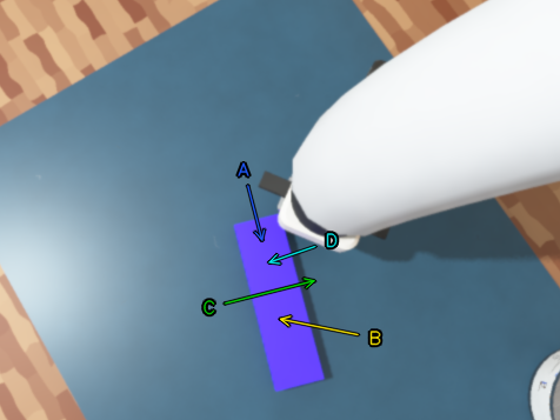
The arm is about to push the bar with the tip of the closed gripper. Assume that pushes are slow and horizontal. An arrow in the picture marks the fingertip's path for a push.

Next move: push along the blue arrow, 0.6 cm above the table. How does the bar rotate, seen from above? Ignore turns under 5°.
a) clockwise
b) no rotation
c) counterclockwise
b
